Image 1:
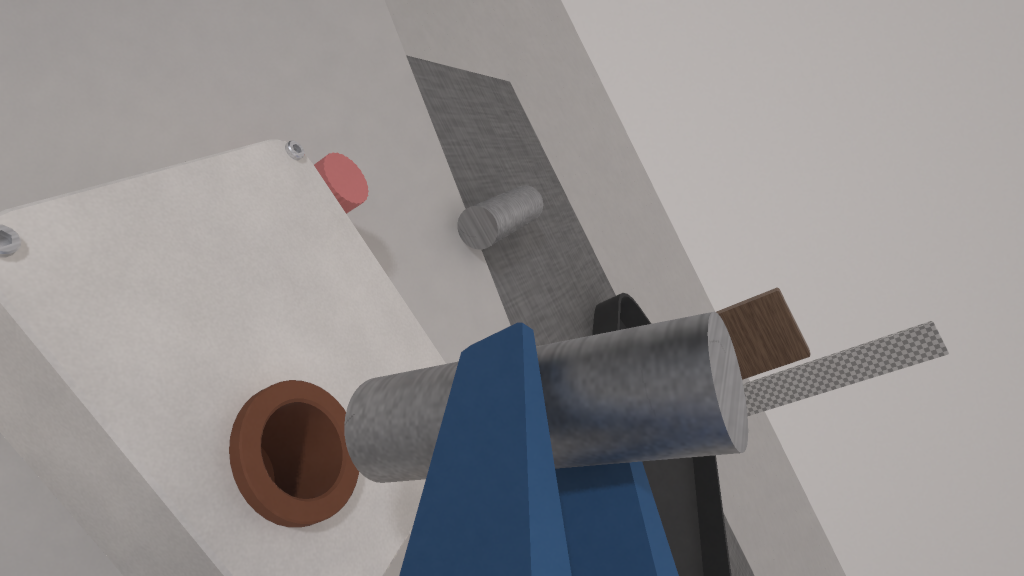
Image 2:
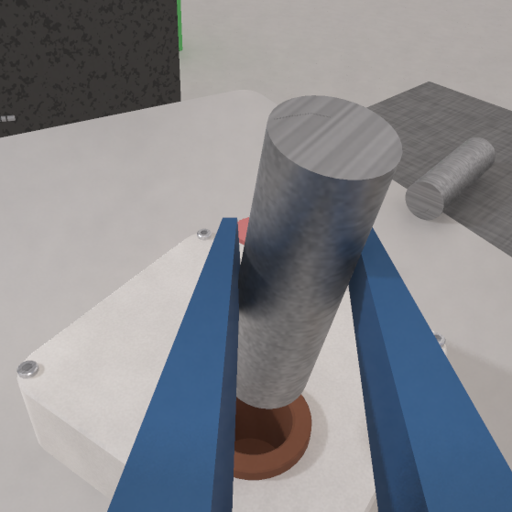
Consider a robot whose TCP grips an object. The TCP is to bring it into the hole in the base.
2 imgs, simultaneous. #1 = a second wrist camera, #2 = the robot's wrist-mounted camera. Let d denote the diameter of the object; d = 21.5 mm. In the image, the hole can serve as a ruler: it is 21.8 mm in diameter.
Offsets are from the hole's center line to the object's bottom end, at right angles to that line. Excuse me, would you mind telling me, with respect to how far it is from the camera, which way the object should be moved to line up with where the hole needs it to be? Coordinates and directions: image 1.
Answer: Nearer the camera

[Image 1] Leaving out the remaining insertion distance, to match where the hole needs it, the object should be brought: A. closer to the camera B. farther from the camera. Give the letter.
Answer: A

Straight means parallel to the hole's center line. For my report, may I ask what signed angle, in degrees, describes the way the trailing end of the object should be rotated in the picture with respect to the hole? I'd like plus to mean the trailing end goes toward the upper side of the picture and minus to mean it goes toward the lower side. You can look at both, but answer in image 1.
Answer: +10.8°

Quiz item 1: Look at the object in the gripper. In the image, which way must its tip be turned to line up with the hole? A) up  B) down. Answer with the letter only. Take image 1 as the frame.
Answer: B
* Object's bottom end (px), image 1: (382, 428)
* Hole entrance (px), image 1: (306, 448)
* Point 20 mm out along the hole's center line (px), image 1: (368, 421)
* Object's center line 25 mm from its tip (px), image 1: (482, 415)
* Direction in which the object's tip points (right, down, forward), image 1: [-0.85, 0.22, 0.48]
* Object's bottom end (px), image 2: (265, 368)
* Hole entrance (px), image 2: (253, 417)
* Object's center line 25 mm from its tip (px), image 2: (283, 308)
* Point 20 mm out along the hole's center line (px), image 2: (256, 369)
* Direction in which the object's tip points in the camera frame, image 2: [-0.16, 0.67, 0.72]
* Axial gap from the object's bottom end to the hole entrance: 22.4 mm
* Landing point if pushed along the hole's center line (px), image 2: (261, 422)
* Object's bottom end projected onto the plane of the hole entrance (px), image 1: (312, 457)

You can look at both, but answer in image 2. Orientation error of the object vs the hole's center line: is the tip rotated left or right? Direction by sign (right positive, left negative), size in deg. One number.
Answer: -6.3

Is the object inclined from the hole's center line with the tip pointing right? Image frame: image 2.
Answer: No
